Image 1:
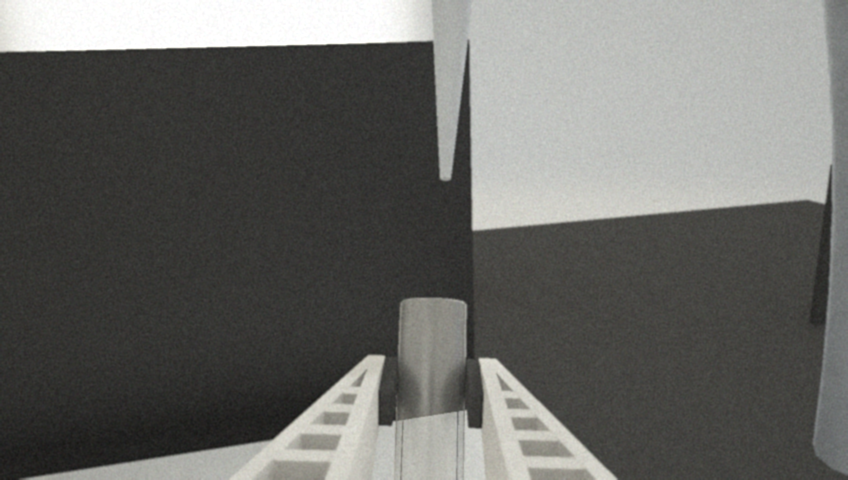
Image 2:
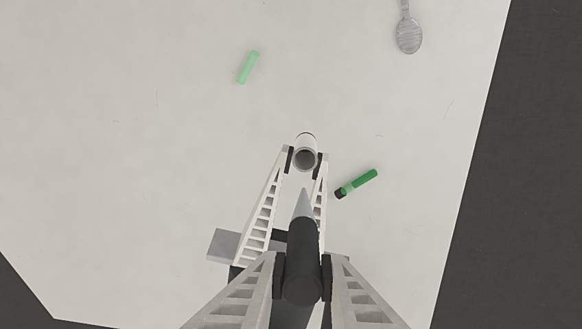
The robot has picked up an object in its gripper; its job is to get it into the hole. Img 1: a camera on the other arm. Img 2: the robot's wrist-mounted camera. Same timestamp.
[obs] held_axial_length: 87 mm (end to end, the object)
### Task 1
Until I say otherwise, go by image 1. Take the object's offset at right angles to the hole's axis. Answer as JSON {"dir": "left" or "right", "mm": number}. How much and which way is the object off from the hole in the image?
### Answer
{"dir": "right", "mm": 1.7}
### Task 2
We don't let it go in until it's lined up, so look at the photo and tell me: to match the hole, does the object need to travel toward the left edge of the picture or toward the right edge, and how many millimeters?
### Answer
Toward the left edge, 1.7 mm
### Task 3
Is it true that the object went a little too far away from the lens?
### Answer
No
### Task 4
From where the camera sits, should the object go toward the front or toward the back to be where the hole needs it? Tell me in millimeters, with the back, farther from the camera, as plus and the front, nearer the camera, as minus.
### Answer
+8.6 mm
